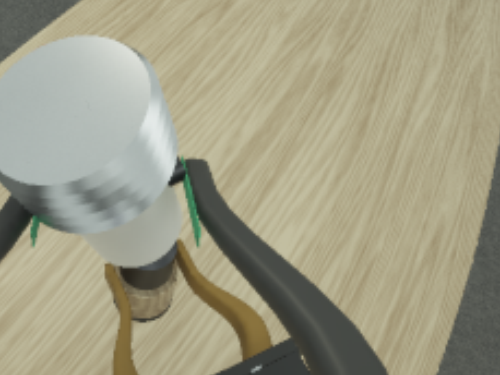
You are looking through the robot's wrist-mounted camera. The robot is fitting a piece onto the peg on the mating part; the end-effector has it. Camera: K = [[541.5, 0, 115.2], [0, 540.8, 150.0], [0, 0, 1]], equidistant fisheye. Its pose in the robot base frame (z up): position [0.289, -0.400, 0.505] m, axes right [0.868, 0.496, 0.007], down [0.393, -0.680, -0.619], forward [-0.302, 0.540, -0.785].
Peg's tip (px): [148, 241]
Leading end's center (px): [134, 221]
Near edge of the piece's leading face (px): [132, 267]
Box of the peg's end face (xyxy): [124, 221, 172, 263]
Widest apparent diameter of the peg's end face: 48 px
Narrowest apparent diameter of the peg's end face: 42 px
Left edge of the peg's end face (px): [124, 239]
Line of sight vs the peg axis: 28.5°
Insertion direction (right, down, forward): [0.00, 0.62, 0.79]
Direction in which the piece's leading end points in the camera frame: [0.27, 0.50, 0.82]
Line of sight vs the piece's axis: 27.3°
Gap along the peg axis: 27 mm
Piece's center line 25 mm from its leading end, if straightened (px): [137, 178]
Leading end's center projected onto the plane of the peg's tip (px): [132, 257]
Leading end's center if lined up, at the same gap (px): [152, 204]
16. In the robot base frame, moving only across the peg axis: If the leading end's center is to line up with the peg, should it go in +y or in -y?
+y
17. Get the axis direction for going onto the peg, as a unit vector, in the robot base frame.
[0.00, 0.01, -1.00]
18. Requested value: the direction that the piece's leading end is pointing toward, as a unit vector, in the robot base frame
[0.18, 0.24, -0.95]
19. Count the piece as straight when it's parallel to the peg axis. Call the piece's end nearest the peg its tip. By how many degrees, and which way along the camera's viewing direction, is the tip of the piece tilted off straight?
8.2° away from the camera
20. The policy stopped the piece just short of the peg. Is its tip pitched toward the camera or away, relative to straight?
Its tip is pitched away from the camera.
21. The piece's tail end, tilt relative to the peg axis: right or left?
Left
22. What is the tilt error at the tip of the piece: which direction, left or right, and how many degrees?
Right, 15.1°
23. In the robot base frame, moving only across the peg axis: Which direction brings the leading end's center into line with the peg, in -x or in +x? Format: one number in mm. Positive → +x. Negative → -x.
2
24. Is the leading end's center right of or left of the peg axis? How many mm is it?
6 mm left
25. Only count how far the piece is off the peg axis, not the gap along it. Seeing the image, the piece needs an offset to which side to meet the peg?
The right
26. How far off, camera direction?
7 mm too close to the camera.
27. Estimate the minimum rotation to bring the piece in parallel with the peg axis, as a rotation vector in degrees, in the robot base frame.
[-13, 11, 0]
